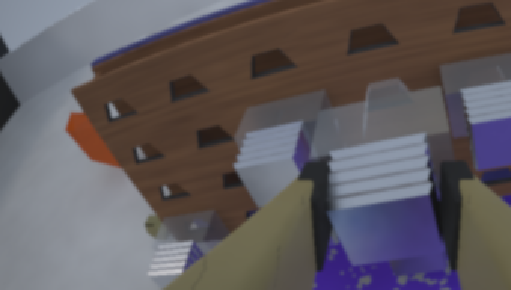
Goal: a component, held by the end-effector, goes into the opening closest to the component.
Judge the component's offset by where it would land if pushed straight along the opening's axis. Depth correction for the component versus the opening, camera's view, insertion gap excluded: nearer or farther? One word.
nearer

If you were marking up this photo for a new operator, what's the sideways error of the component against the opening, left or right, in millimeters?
Right, 7.1 mm
